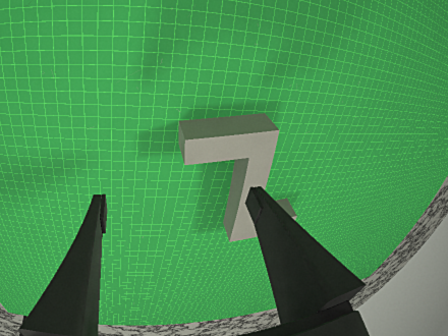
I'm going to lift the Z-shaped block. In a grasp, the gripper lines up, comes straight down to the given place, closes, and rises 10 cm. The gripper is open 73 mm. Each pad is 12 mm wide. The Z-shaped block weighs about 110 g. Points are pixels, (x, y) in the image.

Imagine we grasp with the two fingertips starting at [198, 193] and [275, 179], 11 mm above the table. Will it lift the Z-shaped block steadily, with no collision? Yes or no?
Yes
